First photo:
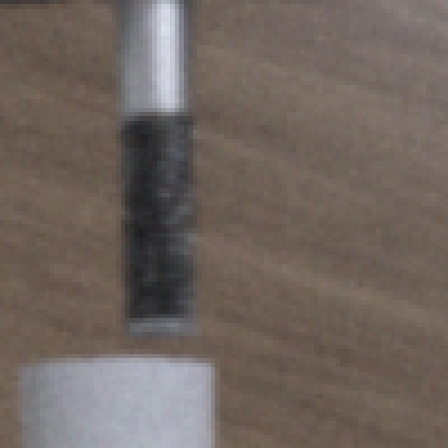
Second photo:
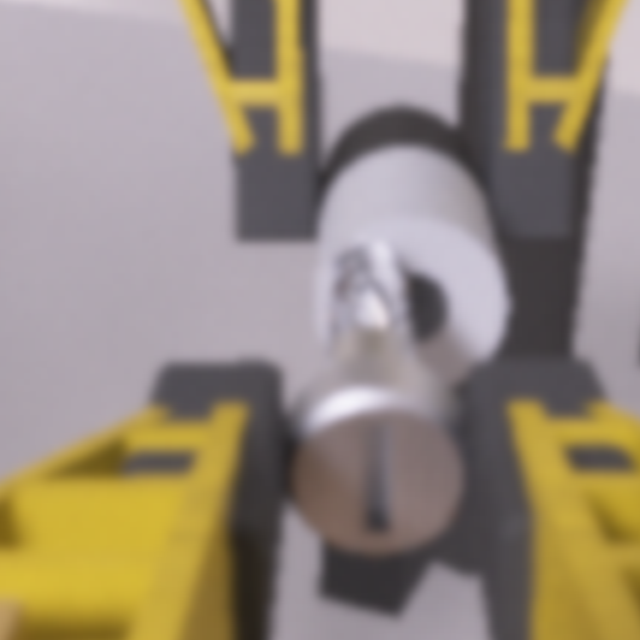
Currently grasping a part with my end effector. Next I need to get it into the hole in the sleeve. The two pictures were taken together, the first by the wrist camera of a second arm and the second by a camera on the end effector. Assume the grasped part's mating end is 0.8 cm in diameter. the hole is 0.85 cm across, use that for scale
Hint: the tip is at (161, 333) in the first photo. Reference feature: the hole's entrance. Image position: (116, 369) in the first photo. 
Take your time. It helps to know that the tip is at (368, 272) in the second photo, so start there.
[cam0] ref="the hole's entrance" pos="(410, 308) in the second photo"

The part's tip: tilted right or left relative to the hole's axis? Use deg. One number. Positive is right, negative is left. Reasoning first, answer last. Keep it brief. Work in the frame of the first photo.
Tip at (161, 333)
30 mm back along its center line: (155, 23)
If it were straight, that would be at (159, 17)
The difference has a component of 3.9 px left
At about 10.23 px/mm, that's 3.9 / 10.23 = 0.4 mm
Its tail end leans asin(0.4 / 30) = 1° that way, so its tip points right
So: +1
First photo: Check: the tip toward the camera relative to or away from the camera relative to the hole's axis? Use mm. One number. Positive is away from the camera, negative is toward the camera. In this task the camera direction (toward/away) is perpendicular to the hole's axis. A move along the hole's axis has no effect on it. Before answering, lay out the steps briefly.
The first photo: tip at (161, 333), hole at (116, 369)
The second photo: tip at (368, 272), hole at (410, 308)
Let g be the gap along the axis, d the offset away from the first photo's camera, and s the offset to the right in the first photo
s ≈ 4.7 mm
In the first photo it looks 3.5 mm out along the axis: 0.99 g - 0.1 d = 3.5
In the second photo it looks -4.1 mm out along the axis: 0.38 g + 0.92 d - 0.1 s = -4.1
Solving: g = 3.0 mm, d = -5.2 mm
So: -5.2
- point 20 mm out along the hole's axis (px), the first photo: (113, 171)
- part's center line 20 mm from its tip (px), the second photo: (372, 358)
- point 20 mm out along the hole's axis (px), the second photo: (417, 388)
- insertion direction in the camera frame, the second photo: [0.01, -0.45, 0.89]
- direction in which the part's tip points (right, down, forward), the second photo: [-0.01, -0.48, 0.88]
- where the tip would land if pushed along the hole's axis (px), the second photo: (367, 262)
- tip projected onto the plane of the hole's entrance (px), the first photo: (161, 363)
